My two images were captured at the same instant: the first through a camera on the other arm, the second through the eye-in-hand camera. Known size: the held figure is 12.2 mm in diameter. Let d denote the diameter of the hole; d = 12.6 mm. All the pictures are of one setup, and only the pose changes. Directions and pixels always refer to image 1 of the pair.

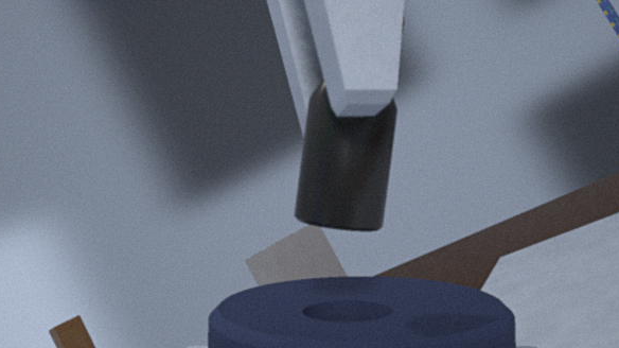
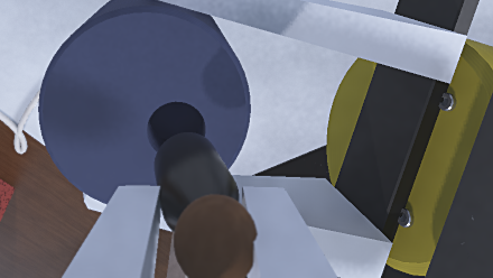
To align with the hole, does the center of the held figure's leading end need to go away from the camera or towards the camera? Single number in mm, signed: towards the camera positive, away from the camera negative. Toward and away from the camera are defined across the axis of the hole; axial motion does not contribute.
-2
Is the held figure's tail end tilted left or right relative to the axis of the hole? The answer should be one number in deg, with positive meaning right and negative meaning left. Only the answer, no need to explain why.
+7.1
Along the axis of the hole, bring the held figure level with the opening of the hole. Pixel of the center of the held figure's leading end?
[337, 313]

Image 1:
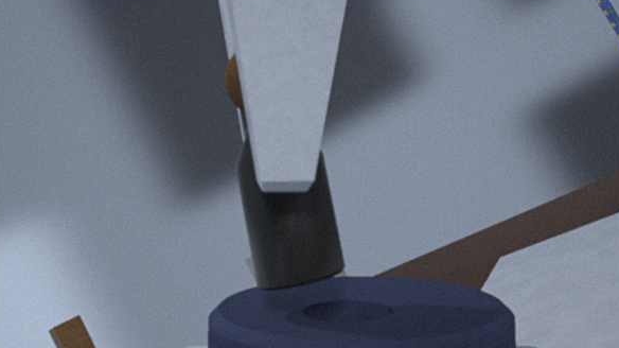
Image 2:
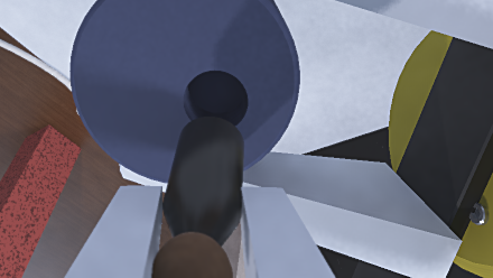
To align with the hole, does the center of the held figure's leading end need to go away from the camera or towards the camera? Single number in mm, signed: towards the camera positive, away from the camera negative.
-1
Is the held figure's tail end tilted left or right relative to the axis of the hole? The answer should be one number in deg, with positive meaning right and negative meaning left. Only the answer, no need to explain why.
-11.3
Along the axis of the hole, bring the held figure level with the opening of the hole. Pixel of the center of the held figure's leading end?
[301, 312]
